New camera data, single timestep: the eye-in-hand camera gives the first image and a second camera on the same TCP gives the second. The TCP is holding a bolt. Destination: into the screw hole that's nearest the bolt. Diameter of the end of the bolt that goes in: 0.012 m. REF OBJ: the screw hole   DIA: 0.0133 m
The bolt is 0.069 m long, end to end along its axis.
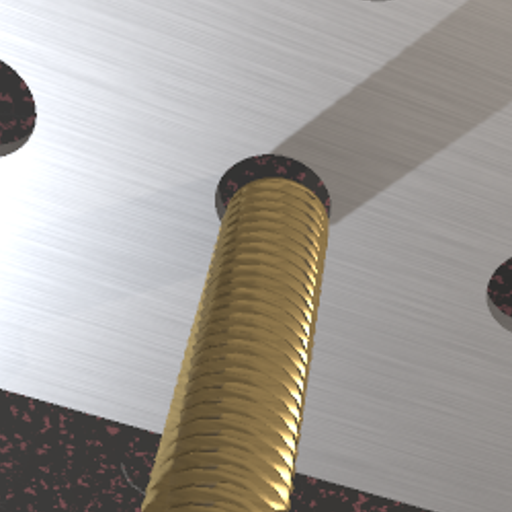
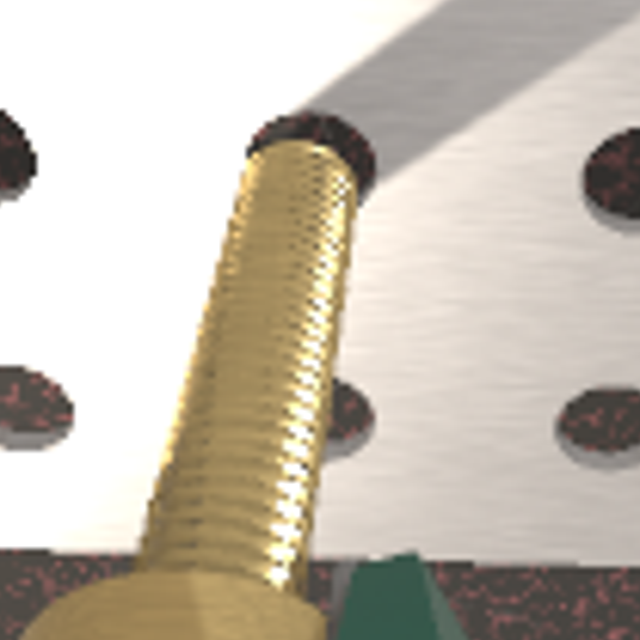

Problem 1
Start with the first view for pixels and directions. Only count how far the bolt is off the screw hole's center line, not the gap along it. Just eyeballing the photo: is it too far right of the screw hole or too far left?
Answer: It's too far right.
